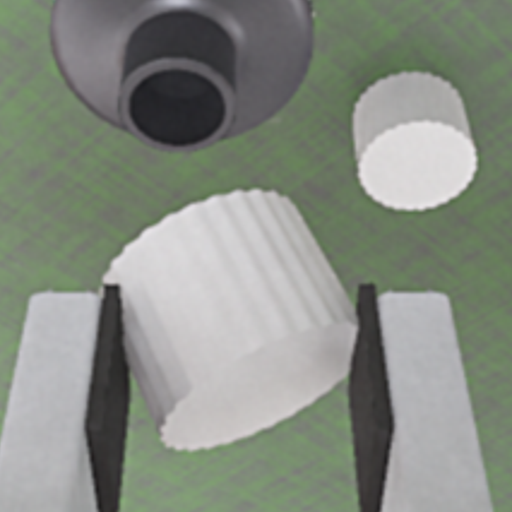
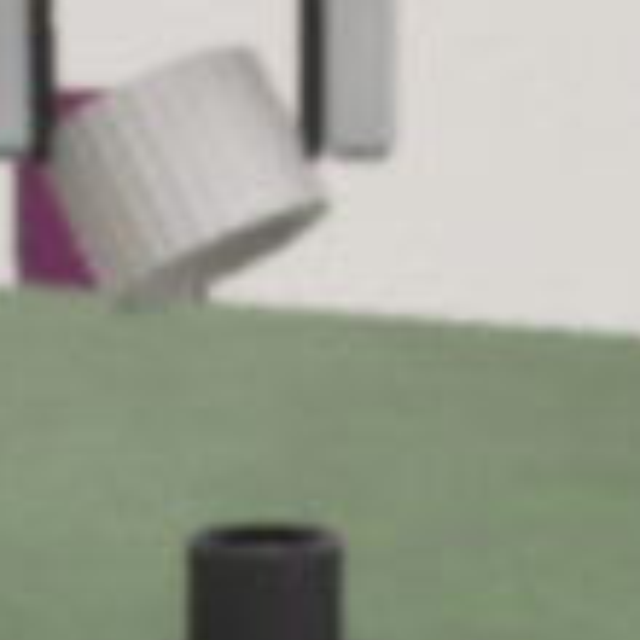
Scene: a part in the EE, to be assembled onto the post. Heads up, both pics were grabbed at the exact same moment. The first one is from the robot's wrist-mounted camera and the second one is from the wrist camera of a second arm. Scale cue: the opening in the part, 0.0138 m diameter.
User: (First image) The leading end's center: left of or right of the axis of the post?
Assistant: right

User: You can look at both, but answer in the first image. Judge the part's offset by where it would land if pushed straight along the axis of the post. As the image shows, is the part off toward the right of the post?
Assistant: Yes

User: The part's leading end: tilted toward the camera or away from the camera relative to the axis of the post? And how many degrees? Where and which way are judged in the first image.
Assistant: toward, 14°

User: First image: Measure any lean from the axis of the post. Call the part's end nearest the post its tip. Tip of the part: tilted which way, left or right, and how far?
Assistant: 26° to the left

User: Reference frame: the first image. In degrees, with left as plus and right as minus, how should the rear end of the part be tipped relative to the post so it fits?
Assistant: +26°
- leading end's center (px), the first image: (200, 258)
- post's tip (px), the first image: (177, 108)
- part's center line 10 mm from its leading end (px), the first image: (249, 354)
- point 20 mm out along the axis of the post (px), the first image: (166, 245)
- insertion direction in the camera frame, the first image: [0.00, -0.66, 0.75]
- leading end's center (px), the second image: (223, 258)
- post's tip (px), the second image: (264, 535)
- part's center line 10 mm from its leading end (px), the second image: (166, 144)
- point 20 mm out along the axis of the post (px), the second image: (263, 280)
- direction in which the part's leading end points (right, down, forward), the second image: [0.44, 0.89, -0.10]
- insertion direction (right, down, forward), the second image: [0.00, 0.99, 0.13]
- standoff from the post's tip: 21.7 mm
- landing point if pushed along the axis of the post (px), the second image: (224, 536)
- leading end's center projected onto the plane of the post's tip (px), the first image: (207, 108)

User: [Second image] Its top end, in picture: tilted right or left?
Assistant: left

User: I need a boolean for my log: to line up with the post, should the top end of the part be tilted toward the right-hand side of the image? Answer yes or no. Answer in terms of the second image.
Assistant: yes
